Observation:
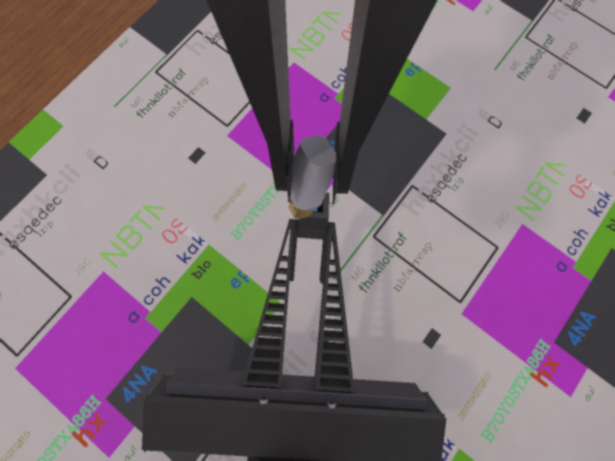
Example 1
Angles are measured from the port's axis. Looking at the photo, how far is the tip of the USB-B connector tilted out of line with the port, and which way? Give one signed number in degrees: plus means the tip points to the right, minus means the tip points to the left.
-6°
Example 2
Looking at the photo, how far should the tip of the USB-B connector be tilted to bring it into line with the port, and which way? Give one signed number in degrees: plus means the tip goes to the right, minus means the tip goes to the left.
6°
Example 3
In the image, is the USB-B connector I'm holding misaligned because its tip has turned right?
No
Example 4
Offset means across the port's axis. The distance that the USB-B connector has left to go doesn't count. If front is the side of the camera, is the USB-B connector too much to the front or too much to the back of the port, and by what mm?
Too much to the front, 10 mm.
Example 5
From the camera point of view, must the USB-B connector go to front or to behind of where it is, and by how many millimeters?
To behind, 10 mm
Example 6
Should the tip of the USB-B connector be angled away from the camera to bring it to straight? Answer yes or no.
yes
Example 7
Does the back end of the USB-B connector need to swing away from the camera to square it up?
No
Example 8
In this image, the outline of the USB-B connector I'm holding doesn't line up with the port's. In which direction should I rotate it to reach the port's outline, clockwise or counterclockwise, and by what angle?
Clockwise, 28°.
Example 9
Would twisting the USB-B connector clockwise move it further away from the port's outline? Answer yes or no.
No
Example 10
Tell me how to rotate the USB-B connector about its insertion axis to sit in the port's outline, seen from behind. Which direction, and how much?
Clockwise, 28 degrees
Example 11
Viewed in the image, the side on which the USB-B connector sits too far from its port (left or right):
Left
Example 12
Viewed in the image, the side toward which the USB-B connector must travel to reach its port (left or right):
Right
